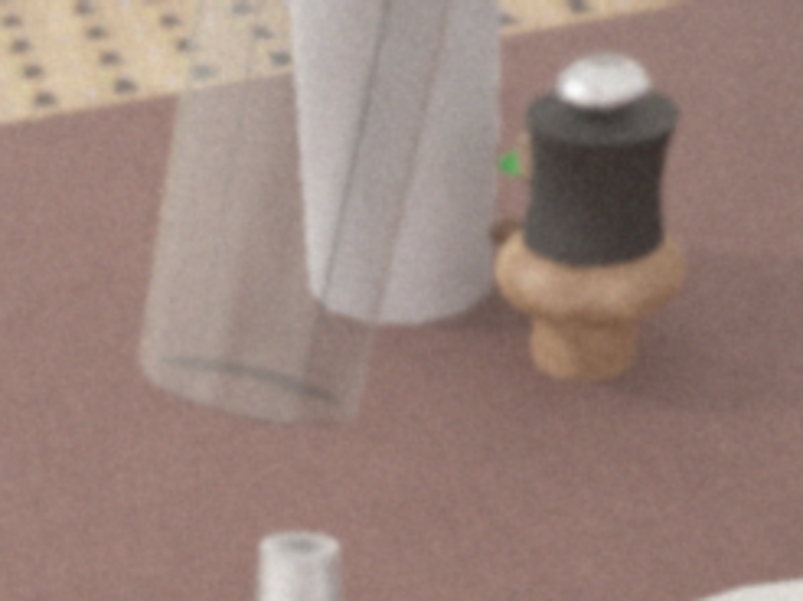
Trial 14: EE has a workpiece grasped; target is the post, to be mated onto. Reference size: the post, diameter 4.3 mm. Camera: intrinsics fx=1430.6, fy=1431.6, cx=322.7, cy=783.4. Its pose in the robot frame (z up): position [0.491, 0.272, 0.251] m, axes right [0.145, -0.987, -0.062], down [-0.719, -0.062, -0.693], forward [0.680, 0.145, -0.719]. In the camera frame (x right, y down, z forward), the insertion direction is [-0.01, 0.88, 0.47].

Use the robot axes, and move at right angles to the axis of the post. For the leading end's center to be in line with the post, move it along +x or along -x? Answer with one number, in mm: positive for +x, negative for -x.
0

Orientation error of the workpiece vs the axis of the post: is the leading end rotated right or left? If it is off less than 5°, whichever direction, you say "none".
left

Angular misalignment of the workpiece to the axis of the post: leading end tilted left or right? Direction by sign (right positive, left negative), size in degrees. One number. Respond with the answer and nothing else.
-12

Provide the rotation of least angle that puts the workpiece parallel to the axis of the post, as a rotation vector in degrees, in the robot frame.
[-12, 0, 4]

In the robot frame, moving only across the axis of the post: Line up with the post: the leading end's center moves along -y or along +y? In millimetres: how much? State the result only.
-y, 2 mm

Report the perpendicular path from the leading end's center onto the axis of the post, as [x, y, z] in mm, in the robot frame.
[-0.4, -2.3, 0.1]

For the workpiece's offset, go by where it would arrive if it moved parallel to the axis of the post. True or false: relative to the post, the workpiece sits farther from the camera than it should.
True

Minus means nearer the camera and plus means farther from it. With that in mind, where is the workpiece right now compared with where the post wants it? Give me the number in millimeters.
+1 mm

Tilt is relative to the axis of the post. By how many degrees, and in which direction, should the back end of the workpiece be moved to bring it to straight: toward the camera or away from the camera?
2°, away from the camera

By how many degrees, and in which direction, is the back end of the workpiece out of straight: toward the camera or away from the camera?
2°, toward the camera

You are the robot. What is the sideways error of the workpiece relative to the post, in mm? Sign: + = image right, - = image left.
-2 mm

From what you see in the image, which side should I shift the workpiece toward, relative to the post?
The right

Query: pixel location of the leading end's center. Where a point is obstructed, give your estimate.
[247, 391]

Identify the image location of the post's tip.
[299, 546]

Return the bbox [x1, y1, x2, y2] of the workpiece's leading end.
[138, 355, 354, 430]

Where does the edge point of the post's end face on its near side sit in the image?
[300, 558]

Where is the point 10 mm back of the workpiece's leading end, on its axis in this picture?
[298, 135]

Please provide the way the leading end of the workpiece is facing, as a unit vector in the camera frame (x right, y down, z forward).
[-0.22, 0.85, 0.49]

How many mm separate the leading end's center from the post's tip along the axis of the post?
6 mm

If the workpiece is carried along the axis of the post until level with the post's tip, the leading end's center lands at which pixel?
[250, 540]

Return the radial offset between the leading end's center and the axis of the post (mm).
2 mm
